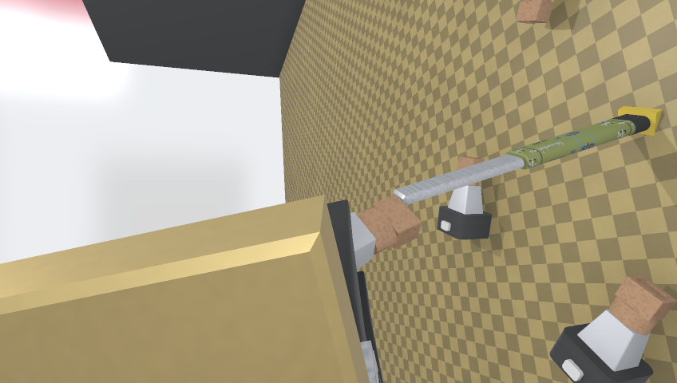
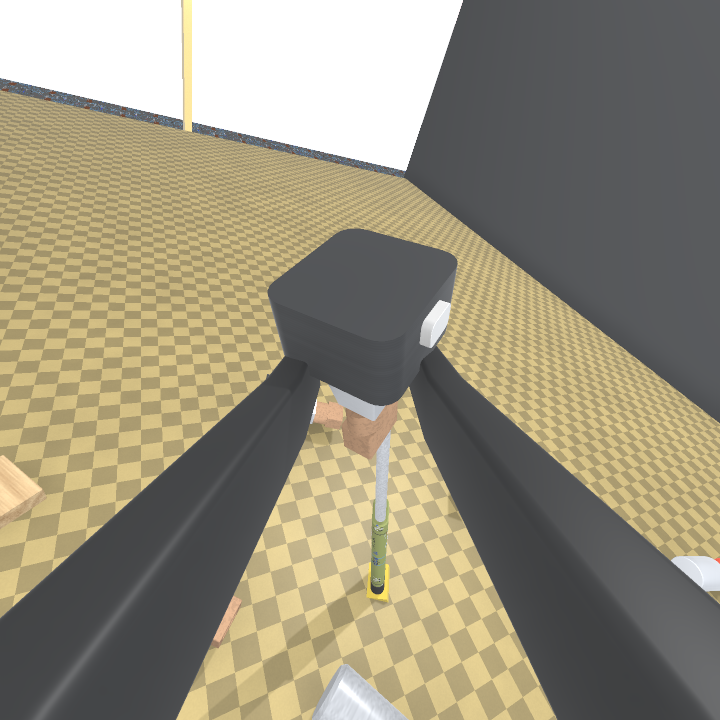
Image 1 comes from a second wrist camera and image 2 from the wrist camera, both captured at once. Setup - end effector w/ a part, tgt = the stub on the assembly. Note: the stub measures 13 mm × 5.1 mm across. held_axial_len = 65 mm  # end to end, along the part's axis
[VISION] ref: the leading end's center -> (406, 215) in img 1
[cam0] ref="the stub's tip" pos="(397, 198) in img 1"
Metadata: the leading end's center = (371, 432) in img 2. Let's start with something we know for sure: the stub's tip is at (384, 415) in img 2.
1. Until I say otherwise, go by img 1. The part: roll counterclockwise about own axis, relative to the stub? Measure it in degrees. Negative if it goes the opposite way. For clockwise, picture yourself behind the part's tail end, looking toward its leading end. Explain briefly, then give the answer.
Across its leading end, its midline runs from (393, 201) to (420, 230)
Matched to the stub, that would run from (393, 209) to (420, 222)
So it's rolled about 26° clockwise
Final answer: -26

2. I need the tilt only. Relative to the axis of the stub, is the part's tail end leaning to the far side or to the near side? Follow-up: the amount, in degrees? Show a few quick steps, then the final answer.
If it were straight, the part would be seen about 68° from end-on
It's seen about 60° from end-on
Its tail end leans 68 - 60 = 8° to the near side, so its leading end points to the far side
Final answer: Near side, 8 degrees

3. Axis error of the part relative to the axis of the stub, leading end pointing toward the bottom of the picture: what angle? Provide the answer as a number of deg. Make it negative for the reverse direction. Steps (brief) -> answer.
Leading end at (406, 215)
20 mm back along its center line: (367, 233)
If it were straight, that would be at (364, 229)
The difference has a component of 4.1 px toward the bottom of the picture
At about 2.42 px/mm, that's 4.1 / 2.42 = 1.7 mm
Its tail end leans asin(1.7 / 20) = 5° that way, so its leading end points toward the top of the picture
Final answer: -5

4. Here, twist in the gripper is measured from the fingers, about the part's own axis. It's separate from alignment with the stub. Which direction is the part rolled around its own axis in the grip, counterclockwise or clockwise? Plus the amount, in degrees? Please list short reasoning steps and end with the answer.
Across its leading end, its midline runs from (393, 201) to (420, 230)
Square in the fingers, that would run from (393, 211) to (420, 220)
So it's rolled about 32° clockwise
Final answer: Clockwise, 32 degrees

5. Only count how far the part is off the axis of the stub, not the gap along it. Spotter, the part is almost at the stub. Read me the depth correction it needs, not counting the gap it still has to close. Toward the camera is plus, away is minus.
-7.3 mm

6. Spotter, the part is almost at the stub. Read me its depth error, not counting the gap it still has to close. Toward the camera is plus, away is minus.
+7.3 mm
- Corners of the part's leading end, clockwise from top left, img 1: (395, 193), (422, 221), (417, 238), (392, 209)
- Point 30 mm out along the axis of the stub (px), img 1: (336, 217)
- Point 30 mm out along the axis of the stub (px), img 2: (387, 350)
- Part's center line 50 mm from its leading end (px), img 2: (367, 324)
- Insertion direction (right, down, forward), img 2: [0.01, 0.79, 0.61]
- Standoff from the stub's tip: 1.8 mm
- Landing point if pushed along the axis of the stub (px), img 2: (371, 435)
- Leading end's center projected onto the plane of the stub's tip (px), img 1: (410, 214)
